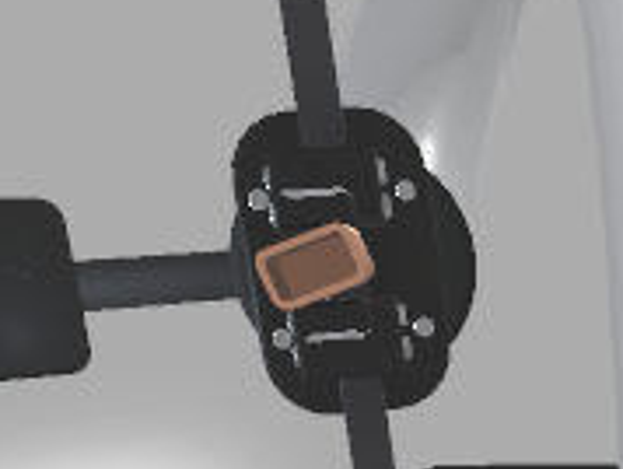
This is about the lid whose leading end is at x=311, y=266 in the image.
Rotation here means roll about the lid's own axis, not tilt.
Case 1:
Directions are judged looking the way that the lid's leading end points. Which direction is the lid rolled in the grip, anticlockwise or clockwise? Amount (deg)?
clockwise, 16°
